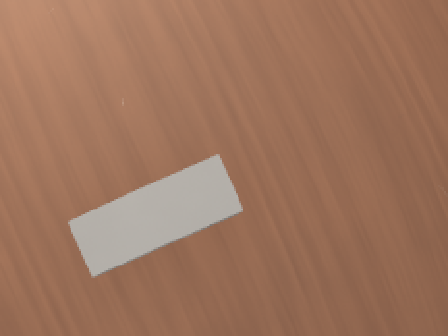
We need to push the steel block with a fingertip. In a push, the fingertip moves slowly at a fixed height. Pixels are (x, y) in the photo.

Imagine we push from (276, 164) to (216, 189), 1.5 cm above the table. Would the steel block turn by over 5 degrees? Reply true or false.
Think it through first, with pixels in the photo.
In the photo, it goes mostly left.
The center of mass is at (156, 216).
The push's line passes through the center of mass.
Pushing left, through the center of mass, slides it with almost no turn.
Answer: false
